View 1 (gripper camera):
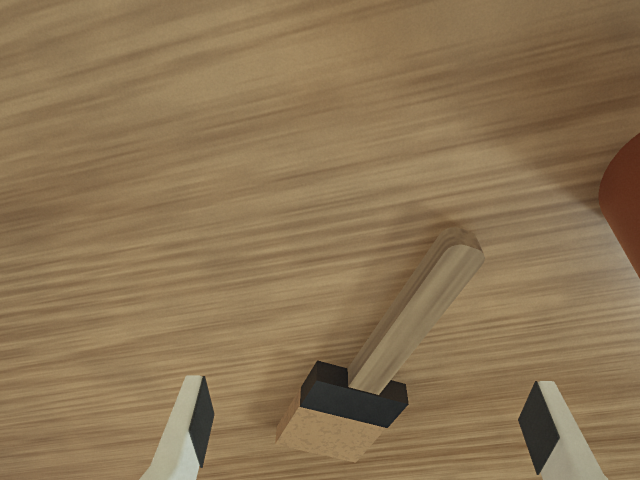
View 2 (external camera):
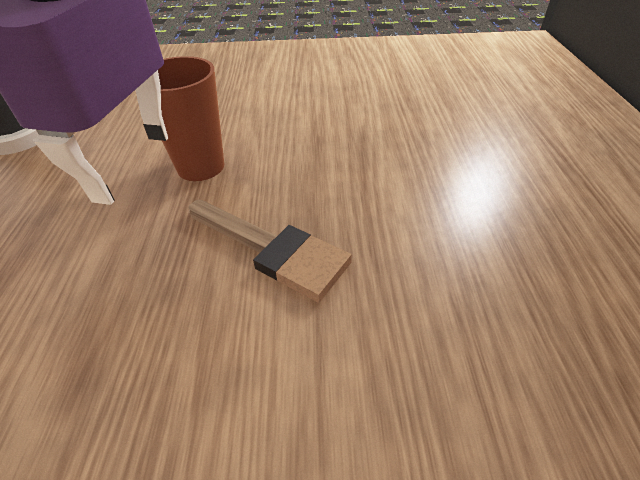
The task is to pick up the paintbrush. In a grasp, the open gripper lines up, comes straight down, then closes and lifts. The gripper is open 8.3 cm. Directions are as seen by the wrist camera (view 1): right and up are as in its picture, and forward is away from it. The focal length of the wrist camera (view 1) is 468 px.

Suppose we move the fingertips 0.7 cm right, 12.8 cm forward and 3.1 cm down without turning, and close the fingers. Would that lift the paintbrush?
Yes.

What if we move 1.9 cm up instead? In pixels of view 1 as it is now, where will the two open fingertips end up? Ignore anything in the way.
[209, 324] and [526, 328]

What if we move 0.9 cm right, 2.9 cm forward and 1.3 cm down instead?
[258, 404] and [513, 408]

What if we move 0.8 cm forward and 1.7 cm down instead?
[216, 447] and [512, 453]

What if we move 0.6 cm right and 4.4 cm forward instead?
[255, 354] and [487, 358]
